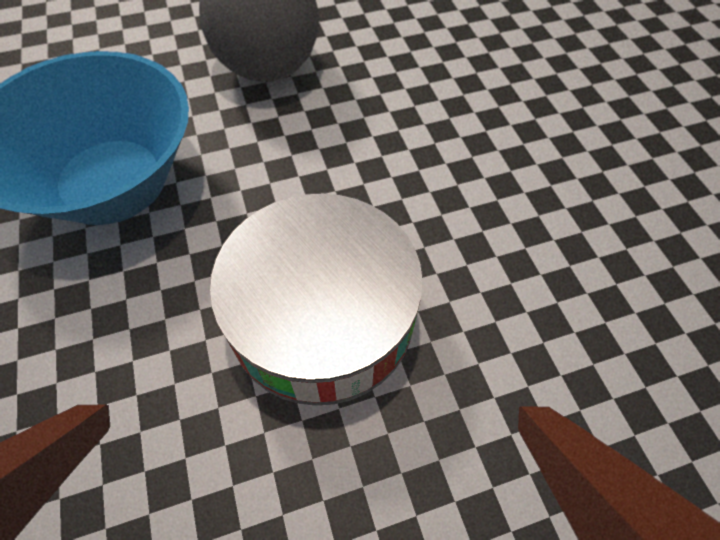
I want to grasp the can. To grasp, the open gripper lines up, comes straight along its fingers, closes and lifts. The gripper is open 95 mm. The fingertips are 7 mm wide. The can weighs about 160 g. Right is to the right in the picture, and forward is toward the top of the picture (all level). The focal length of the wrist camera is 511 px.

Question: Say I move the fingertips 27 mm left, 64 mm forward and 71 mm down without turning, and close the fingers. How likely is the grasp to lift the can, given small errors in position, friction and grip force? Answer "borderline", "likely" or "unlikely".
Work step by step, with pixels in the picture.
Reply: Open fingertips: (154, 303) and (383, 304)
Their height above the table: 24 mm
Way in: a finger hits the can at (397, 321).
Answer: unlikely

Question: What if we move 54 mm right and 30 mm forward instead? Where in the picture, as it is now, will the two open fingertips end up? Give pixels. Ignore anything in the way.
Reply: (345, 300) and (706, 302)

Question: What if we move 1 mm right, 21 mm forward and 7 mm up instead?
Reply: (121, 320) and (516, 322)

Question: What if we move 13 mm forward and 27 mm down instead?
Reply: (160, 396) and (487, 398)
